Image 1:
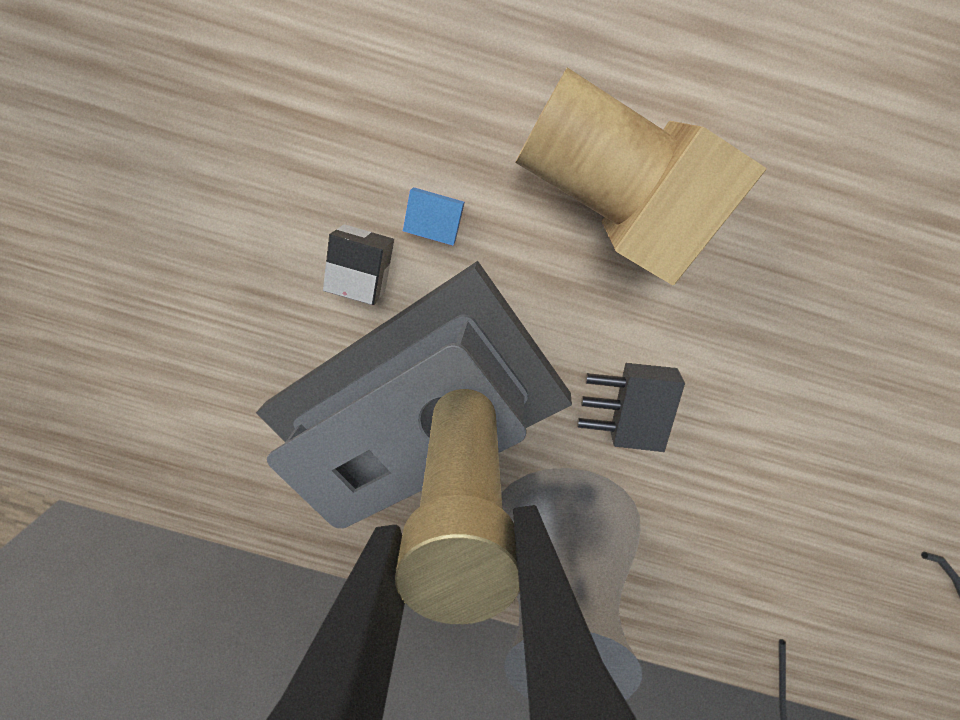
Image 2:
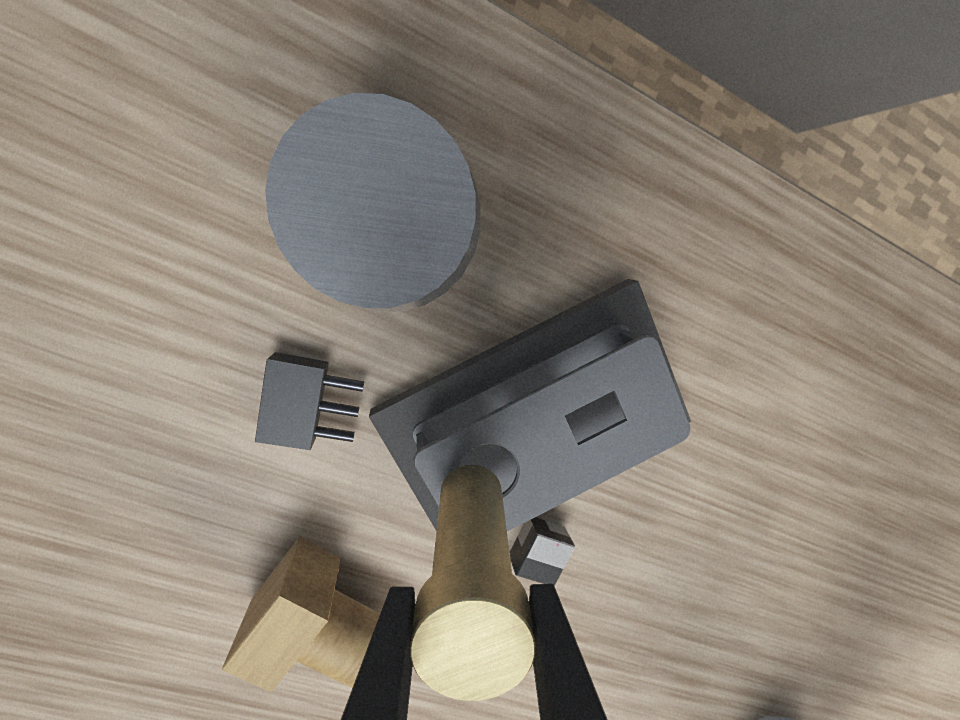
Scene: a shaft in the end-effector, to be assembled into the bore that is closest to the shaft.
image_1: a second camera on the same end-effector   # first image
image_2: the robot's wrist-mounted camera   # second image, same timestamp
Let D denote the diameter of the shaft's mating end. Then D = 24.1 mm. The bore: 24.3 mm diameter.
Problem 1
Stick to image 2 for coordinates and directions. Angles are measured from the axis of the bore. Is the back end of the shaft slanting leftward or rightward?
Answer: It slants leftward.

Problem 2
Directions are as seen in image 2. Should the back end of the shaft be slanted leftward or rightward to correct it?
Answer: It should be slanted rightward.

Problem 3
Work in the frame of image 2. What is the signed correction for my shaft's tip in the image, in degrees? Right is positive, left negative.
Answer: -6.9°

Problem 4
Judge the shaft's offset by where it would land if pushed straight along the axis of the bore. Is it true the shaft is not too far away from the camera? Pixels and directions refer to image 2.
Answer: No

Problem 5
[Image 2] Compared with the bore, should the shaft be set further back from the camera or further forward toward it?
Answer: Further forward

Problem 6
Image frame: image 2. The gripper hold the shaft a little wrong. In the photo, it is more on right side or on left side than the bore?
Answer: Left side

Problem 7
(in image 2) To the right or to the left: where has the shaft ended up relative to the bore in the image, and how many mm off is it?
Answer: To the left, 8.5 mm

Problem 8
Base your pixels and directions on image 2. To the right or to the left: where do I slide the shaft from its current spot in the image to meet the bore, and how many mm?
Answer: To the right, 8.5 mm
